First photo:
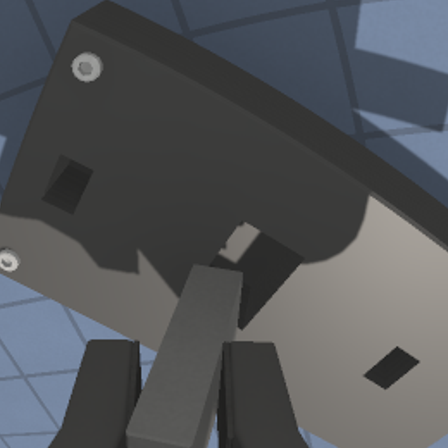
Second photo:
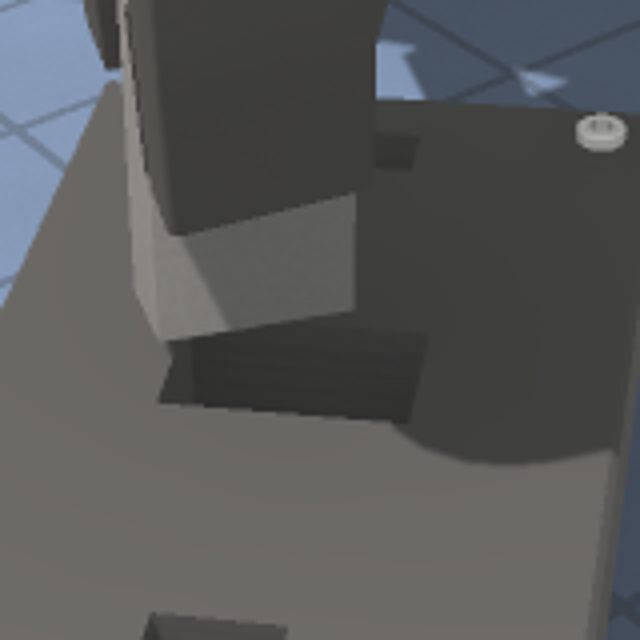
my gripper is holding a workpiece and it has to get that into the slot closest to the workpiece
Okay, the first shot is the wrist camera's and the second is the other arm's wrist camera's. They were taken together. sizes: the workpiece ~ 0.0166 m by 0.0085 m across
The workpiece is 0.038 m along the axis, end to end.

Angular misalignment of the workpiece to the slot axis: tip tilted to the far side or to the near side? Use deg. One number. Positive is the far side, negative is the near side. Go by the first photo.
+1

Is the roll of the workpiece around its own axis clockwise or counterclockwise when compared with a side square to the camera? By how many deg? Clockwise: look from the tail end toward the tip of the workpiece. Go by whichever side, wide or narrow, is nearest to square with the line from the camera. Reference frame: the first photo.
Counterclockwise, 11°

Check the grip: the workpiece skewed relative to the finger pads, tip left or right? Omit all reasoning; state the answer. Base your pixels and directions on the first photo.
Right

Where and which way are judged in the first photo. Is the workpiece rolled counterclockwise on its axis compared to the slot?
Yes

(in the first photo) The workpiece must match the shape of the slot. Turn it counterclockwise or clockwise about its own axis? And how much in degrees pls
Clockwise, 26°

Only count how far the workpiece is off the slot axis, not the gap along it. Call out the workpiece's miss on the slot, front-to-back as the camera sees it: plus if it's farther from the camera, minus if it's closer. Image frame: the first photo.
+4 mm

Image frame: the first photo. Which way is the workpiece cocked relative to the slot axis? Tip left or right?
Right

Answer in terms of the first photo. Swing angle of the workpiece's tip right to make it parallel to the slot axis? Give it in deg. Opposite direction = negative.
-3
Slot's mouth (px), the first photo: (242, 279)
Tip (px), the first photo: (215, 305)
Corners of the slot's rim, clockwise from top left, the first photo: (242, 220), (305, 258), (242, 330), (184, 299)
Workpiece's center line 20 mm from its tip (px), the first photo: (189, 384)
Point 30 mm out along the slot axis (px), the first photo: (216, 404)
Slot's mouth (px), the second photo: (295, 367)
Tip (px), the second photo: (243, 302)
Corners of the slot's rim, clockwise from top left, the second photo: (188, 314), (430, 333), (408, 424), (156, 402)
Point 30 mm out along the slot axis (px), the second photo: (284, 46)
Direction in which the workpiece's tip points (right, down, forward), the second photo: [0.03, 0.80, 0.60]
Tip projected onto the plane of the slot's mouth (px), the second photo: (246, 348)
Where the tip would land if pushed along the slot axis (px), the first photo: (219, 289)
